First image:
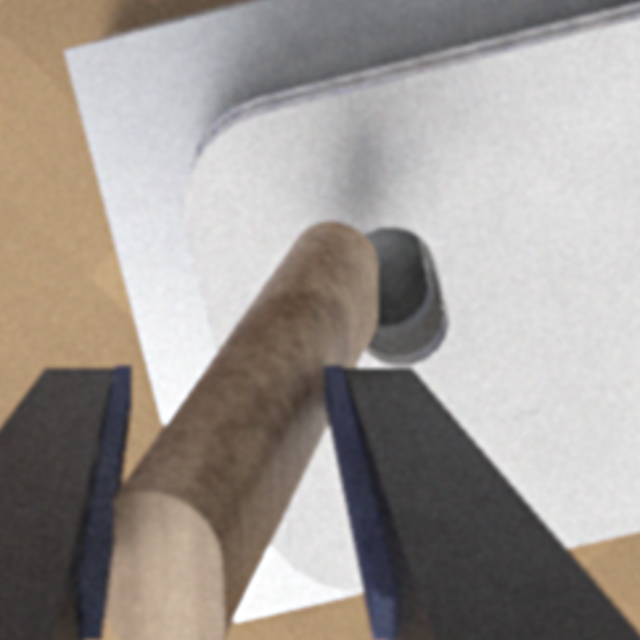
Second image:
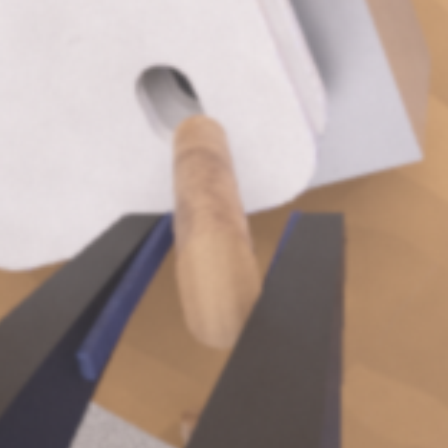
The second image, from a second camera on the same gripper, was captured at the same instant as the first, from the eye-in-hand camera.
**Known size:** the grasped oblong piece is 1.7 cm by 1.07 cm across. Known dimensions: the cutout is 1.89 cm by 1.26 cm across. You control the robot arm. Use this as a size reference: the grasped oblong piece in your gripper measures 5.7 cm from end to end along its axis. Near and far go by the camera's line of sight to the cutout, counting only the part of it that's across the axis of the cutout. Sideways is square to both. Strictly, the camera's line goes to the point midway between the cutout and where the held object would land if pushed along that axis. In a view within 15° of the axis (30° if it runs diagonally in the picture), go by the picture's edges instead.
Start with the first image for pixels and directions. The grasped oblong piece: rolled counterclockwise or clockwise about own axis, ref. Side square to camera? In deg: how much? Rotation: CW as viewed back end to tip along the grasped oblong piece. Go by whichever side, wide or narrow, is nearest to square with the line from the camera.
27° counterclockwise

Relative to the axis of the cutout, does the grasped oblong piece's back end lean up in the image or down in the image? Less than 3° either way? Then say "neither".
Down

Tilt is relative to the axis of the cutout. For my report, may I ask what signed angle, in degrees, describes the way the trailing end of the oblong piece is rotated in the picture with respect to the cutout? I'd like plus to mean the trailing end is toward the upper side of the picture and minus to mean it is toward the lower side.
-12°

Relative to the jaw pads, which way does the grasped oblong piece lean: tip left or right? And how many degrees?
20° right

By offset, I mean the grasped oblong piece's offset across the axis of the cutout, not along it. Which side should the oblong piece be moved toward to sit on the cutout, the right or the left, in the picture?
right

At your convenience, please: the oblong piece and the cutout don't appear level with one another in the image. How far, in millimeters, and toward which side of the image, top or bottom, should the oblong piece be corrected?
Toward the bottom, 4 mm

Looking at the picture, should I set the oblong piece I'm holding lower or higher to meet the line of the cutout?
lower

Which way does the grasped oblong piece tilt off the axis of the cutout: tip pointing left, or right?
Right

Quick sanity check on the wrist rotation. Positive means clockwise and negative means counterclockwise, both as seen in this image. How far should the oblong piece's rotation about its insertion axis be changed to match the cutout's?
-14°

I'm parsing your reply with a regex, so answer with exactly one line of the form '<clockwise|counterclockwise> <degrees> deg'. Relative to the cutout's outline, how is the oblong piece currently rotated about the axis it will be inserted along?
clockwise 14 deg
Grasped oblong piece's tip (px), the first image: (334, 286)
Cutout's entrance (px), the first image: (395, 297)
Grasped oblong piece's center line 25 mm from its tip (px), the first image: (275, 387)
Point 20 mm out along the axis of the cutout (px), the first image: (415, 339)
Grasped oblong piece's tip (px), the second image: (202, 158)
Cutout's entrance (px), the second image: (171, 106)
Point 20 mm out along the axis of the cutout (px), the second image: (142, 160)
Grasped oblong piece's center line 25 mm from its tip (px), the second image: (208, 205)
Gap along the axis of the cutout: 13 mm
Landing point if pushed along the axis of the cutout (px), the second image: (217, 124)
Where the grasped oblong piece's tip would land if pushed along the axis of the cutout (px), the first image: (327, 263)
